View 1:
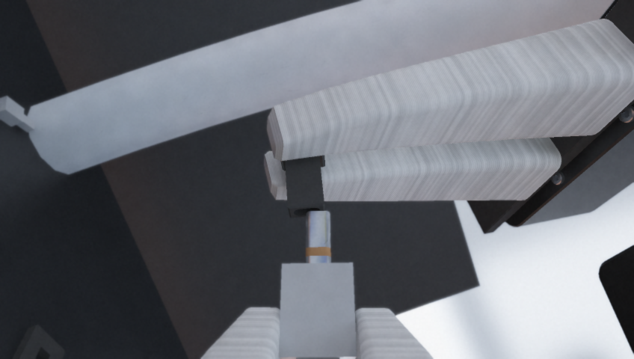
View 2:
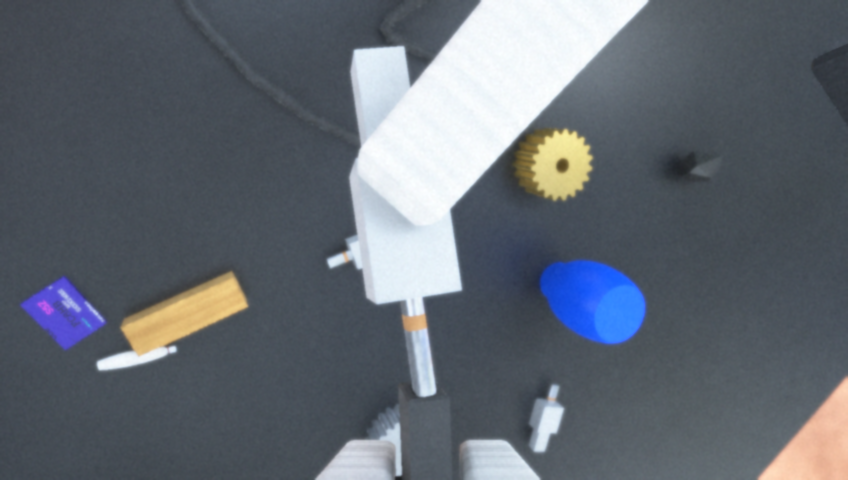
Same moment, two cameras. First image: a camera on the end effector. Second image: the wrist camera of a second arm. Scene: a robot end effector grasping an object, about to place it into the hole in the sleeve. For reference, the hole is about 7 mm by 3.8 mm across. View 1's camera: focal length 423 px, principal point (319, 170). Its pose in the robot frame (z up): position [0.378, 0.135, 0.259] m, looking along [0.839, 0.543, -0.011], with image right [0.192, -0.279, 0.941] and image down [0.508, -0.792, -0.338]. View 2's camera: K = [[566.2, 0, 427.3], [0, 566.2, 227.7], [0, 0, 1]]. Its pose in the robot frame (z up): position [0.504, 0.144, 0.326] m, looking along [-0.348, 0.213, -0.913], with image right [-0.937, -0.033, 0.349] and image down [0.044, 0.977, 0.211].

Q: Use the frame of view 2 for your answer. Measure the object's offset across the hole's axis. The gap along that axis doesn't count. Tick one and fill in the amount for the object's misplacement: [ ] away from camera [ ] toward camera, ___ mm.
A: Toward camera, 2.8 mm
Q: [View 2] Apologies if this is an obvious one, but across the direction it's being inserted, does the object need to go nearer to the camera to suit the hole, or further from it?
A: further
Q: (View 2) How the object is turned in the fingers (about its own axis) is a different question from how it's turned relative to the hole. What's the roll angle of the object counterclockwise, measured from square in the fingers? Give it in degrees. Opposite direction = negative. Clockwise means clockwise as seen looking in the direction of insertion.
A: 2
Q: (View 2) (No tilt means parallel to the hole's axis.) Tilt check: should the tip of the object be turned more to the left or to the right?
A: left
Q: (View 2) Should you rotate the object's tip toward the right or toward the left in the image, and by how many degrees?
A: Toward the left, 6°
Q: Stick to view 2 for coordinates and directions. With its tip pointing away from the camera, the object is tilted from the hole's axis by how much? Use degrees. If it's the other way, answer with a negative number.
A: -4
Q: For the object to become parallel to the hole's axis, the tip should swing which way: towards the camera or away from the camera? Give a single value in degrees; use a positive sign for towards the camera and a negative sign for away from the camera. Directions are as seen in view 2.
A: -4
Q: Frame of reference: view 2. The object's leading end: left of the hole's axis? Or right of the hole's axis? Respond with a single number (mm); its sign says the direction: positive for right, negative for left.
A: 0.3
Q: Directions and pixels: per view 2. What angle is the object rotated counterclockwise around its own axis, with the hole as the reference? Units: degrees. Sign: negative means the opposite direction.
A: -1
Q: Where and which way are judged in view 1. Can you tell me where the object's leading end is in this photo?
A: (318, 212)
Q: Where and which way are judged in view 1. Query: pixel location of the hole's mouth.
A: (306, 211)
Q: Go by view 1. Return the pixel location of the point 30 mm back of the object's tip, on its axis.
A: (318, 336)
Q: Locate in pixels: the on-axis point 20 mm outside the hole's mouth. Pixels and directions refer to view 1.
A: (313, 288)
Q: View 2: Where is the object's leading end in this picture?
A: (424, 391)
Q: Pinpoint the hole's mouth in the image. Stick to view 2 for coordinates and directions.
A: (422, 388)
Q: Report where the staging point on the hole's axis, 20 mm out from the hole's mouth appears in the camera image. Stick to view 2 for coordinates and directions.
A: (417, 260)
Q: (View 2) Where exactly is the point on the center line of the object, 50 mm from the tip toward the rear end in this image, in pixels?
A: (376, 65)
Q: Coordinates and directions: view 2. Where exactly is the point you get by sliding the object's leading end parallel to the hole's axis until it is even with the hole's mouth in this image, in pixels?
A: (424, 394)
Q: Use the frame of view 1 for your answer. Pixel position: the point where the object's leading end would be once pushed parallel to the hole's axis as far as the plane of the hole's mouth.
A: (317, 211)
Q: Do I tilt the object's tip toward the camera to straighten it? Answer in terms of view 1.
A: No.
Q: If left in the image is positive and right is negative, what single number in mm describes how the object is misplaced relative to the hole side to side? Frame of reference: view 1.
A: -2.8 mm
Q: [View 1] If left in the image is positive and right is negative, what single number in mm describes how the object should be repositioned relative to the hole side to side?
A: +2.8 mm
